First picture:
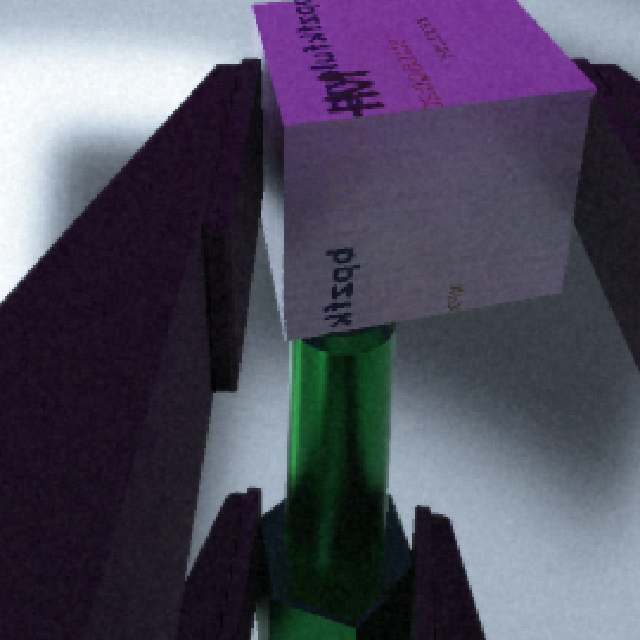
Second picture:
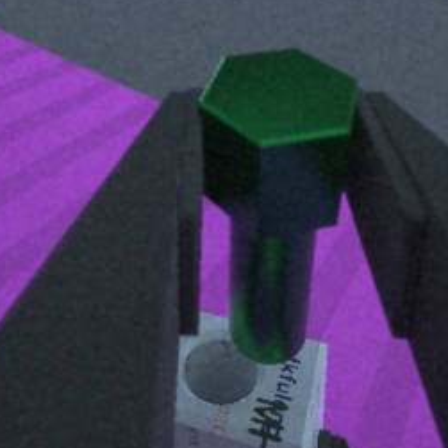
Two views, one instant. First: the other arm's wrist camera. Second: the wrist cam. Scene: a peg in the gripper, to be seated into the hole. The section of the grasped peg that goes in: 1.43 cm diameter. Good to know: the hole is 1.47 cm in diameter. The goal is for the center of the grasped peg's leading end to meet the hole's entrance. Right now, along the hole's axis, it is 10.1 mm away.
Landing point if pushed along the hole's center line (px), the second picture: (265, 374)
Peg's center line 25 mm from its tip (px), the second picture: (272, 235)
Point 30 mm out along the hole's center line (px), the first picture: (399, 401)
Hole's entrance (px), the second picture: (220, 364)

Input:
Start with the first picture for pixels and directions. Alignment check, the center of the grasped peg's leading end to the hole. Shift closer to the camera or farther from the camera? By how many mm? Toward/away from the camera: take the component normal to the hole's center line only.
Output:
2.2 mm farther

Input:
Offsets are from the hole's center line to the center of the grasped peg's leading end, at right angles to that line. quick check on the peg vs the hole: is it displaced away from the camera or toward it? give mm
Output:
toward the camera, 2.2 mm
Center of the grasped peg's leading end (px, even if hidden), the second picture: (267, 330)

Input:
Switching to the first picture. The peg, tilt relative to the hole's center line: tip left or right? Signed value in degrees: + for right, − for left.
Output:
-1

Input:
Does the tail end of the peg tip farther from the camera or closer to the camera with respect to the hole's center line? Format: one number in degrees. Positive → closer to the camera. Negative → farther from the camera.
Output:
13

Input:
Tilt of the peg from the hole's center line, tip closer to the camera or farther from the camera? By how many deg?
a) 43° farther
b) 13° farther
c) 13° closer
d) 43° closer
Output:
b
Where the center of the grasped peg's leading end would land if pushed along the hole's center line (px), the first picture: (345, 250)
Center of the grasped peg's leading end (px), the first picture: (343, 308)
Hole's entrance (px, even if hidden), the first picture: (411, 243)
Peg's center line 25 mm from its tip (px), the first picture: (337, 469)
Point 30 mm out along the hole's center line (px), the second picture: (221, 229)

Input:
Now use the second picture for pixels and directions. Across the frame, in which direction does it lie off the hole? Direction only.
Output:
right

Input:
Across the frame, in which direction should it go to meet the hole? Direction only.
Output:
left
